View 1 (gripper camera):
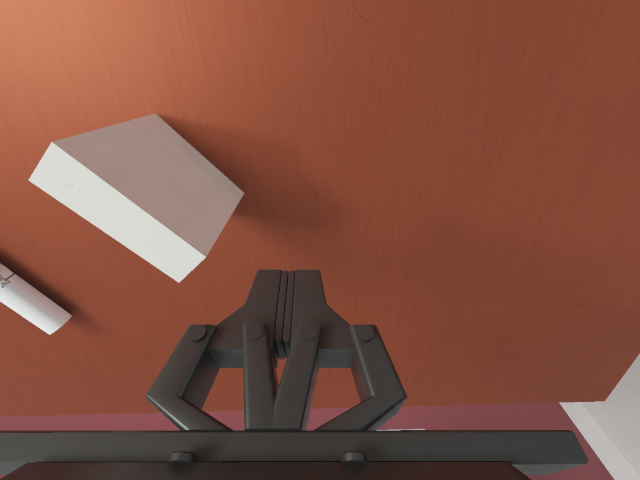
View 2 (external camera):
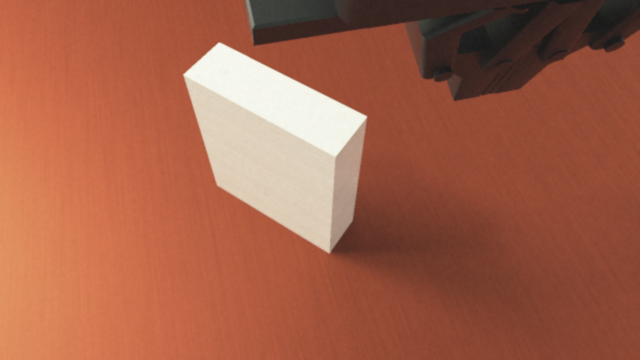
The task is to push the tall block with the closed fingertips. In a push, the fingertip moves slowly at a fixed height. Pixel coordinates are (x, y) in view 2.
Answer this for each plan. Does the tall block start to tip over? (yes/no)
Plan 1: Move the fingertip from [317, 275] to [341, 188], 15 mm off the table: no
